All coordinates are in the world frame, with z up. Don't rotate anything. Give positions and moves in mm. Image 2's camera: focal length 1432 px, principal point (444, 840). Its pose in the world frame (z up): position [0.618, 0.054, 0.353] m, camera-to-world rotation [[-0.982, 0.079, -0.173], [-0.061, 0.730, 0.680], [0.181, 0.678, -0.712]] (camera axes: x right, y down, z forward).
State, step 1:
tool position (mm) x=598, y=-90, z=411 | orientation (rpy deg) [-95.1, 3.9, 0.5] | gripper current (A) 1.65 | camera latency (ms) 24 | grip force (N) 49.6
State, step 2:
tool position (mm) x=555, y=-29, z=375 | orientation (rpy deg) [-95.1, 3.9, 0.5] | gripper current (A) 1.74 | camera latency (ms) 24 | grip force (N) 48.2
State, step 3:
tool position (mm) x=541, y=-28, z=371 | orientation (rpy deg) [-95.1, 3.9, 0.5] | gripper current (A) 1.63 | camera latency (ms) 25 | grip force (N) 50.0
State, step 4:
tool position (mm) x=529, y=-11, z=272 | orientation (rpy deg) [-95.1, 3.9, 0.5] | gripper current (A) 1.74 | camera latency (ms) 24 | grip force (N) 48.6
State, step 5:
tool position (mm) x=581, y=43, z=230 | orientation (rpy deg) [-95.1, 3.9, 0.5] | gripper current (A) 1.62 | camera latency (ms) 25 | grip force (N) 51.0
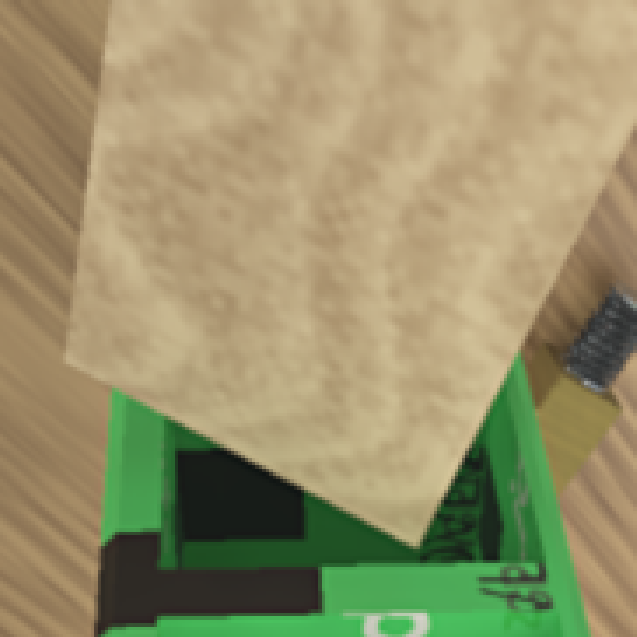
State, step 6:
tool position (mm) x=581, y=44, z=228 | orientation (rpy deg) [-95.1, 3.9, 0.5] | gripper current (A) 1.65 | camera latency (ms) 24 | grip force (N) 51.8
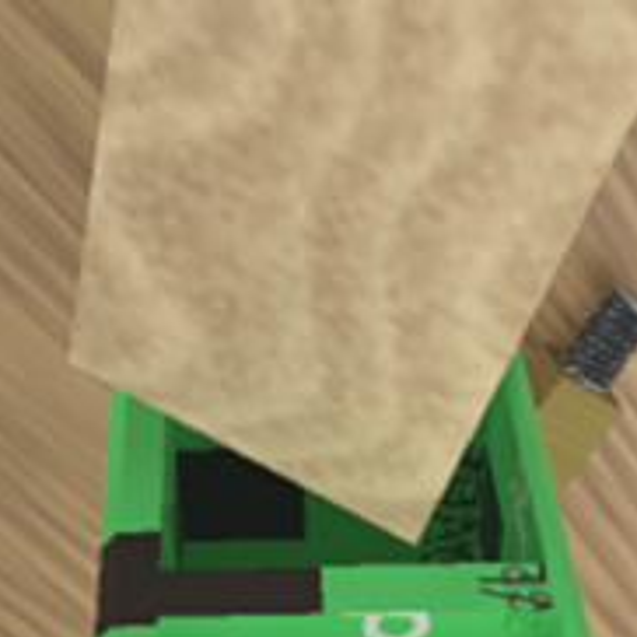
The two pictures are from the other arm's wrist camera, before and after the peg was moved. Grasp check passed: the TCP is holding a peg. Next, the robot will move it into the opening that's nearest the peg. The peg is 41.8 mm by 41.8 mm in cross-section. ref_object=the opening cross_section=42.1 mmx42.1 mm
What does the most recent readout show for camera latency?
24 ms
